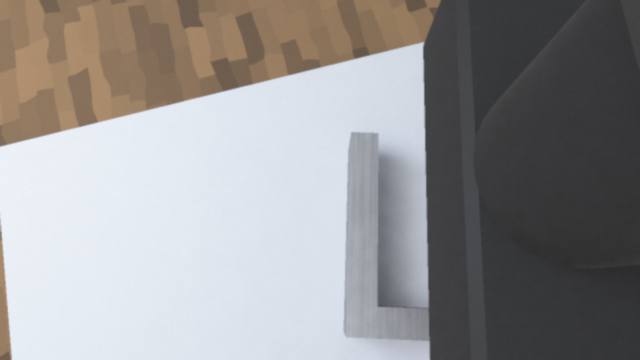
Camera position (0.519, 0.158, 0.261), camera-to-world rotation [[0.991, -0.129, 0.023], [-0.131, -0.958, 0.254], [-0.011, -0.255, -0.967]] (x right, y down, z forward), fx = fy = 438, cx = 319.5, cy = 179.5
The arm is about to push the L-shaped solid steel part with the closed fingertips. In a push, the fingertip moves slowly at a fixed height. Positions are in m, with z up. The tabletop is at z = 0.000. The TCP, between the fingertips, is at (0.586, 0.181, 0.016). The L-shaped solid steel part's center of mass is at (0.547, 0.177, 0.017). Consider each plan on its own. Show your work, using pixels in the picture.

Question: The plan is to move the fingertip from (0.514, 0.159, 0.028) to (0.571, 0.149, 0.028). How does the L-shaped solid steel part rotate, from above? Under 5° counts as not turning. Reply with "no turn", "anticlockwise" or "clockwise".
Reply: Center of mass: (370, 253)
Path: (314, 295) to (427, 300)
Looking along the push, its line passes 0.024 m right of the center of mass.
Pushing on the right turns it counterclockwise.
Answer: anticlockwise

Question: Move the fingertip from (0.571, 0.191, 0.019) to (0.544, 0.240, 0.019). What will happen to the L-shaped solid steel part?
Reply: Center of mass: (370, 253)
Path: (409, 221) to (349, 145)
Looking along the push, its line passes 0.028 m right of the center of mass.
Pushing on the right turns it counterclockwise.
Answer: It slides, and turns counterclockwise by about 15° (seen from above).
